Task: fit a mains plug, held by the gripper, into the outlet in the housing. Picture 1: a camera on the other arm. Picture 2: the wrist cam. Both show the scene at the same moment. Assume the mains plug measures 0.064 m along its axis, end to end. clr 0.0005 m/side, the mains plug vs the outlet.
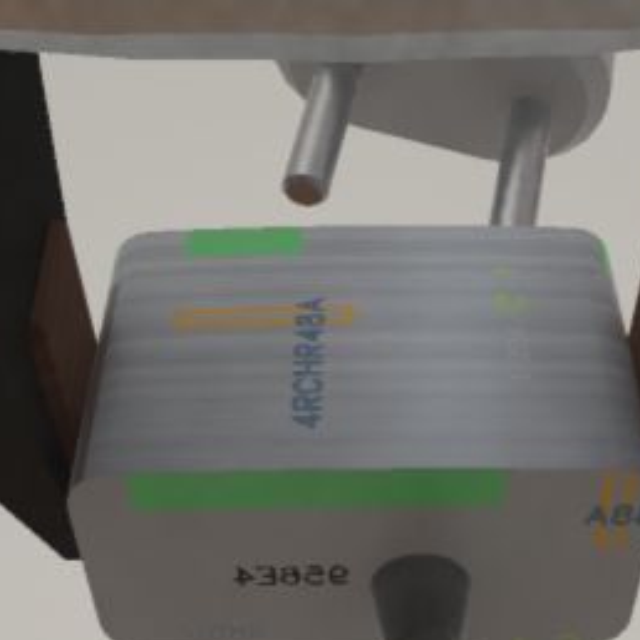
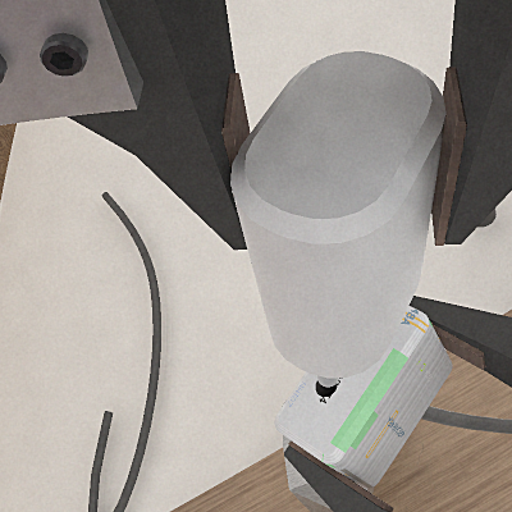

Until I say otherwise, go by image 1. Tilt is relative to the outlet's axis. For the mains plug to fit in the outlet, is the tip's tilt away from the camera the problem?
Yes
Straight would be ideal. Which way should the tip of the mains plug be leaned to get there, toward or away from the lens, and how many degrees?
Toward the lens, 14°
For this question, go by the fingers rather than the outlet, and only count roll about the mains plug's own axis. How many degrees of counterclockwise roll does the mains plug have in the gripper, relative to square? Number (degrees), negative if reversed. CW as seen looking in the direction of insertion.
-26
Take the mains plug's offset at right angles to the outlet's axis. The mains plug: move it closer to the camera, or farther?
Farther
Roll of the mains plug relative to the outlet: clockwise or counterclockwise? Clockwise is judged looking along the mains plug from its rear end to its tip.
Counterclockwise
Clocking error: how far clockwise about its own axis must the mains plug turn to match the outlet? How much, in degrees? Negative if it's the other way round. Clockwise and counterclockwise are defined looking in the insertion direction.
11
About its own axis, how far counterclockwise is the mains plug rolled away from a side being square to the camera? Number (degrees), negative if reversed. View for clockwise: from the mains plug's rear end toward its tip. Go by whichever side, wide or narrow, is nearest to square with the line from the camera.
3
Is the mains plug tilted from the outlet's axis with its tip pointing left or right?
Left
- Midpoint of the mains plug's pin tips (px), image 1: (407, 219)
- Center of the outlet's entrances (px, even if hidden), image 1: (408, 327)
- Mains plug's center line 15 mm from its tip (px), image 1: (432, 104)
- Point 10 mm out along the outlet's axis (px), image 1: (405, 258)
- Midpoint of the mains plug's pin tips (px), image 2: (348, 339)
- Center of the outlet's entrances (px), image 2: (350, 350)
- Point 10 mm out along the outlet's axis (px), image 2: (334, 332)
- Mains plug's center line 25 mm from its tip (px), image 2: (346, 279)
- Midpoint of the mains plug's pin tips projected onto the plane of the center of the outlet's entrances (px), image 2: (364, 358)
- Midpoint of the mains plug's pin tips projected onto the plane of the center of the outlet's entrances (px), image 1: (410, 291)
